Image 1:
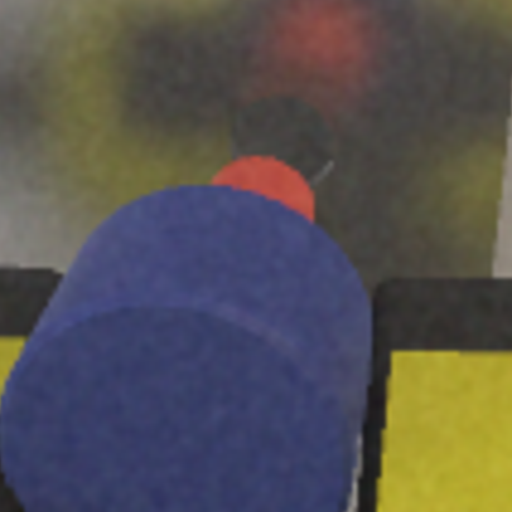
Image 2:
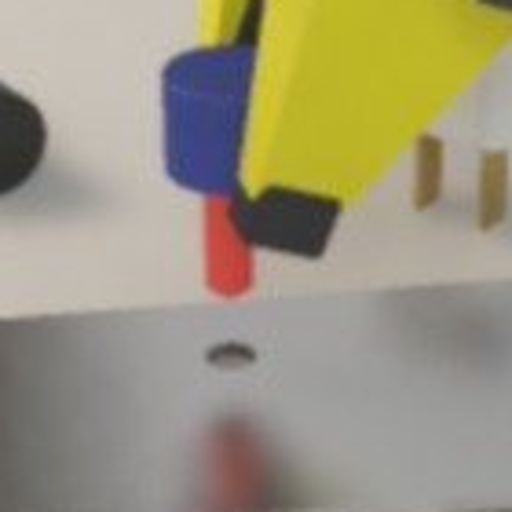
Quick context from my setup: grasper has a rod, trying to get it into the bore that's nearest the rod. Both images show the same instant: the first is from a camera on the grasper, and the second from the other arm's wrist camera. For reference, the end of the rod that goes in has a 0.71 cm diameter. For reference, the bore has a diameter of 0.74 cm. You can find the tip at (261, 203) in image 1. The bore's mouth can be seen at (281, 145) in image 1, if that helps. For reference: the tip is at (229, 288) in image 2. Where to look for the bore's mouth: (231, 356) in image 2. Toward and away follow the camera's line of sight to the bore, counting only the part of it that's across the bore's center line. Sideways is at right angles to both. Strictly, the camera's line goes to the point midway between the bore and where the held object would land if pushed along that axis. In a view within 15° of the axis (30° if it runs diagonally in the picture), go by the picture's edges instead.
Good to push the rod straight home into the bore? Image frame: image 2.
Yes. It's lined up and straight, so guide it straight in.
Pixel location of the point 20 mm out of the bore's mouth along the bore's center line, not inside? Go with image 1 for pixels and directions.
(241, 258)
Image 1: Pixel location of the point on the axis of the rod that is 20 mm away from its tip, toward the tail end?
(214, 338)
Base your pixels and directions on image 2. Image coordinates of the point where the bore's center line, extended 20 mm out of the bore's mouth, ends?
(228, 233)
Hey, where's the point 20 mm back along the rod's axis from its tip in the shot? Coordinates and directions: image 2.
(227, 161)
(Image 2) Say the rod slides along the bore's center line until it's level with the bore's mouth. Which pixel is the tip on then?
(231, 355)
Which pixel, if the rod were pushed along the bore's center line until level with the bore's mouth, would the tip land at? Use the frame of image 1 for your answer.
(282, 145)
